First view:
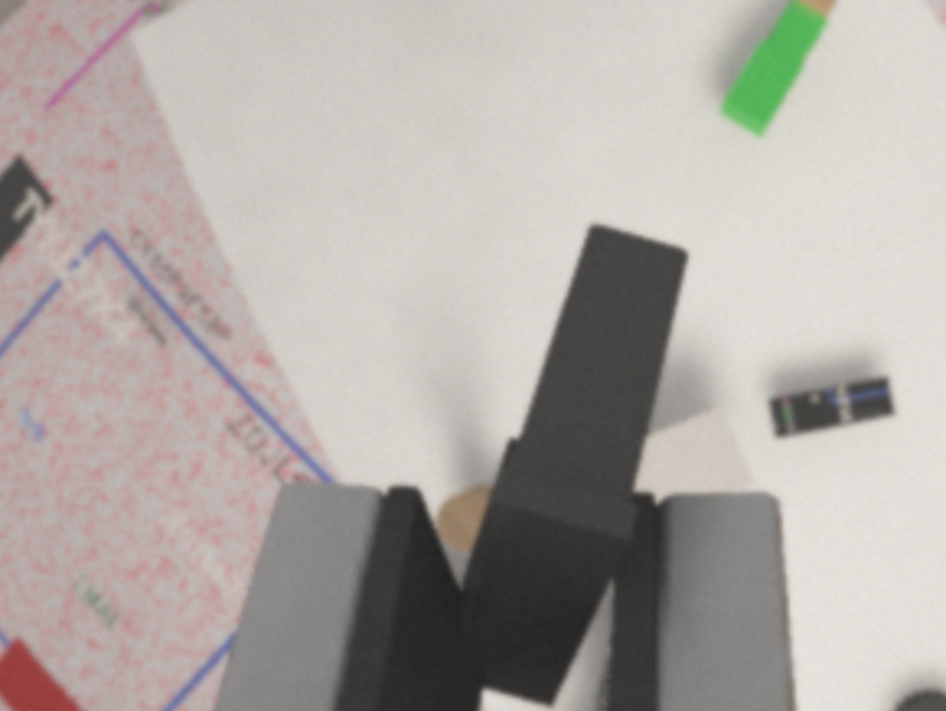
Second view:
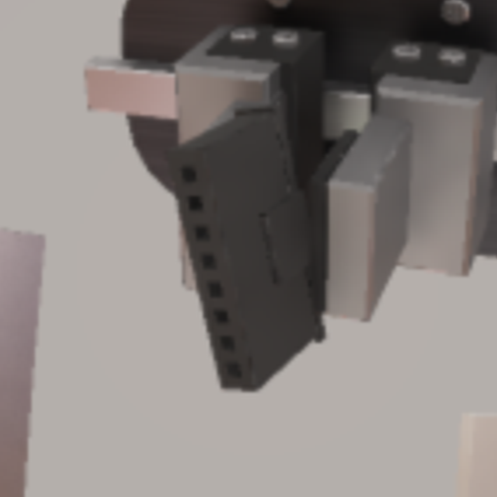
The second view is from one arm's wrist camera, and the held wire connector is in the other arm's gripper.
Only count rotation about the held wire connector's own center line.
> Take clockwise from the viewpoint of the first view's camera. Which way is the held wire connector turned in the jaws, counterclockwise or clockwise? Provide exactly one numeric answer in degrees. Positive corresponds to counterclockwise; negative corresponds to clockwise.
-14.2
